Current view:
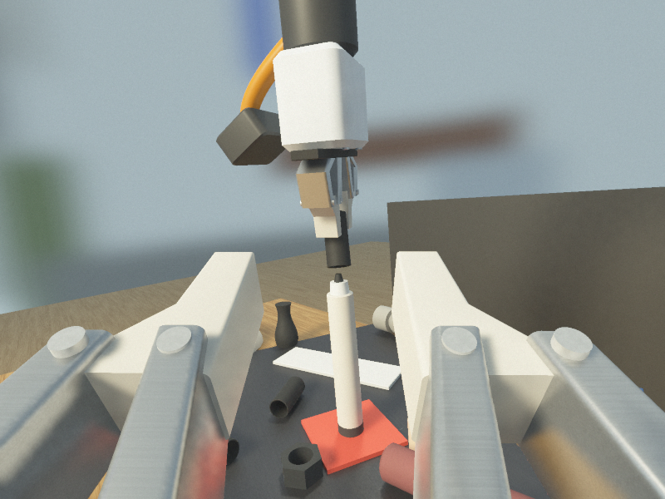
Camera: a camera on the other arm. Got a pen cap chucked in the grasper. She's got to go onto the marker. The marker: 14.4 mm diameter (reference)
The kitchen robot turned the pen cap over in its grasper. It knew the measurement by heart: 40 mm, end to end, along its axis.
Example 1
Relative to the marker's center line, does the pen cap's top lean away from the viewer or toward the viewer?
Away
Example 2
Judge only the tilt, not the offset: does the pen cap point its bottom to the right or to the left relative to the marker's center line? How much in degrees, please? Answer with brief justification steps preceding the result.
Bottom at [339, 266]
20 mm back along its center line: [336, 240]
If it were straight, that would be at [337, 239]
The difference has a component of 0.4 px to the left
At about 1.36 px/mm, that's 0.4 / 1.36 = 0.3 mm
Its top leans asin(0.3 / 20) = 1° that way, so its bottom points to the right
So: 1° right
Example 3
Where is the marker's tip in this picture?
[338, 273]
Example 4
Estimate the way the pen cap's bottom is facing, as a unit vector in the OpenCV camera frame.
[0.09, 0.99, -0.14]
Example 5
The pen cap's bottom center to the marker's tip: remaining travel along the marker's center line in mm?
4.6 mm
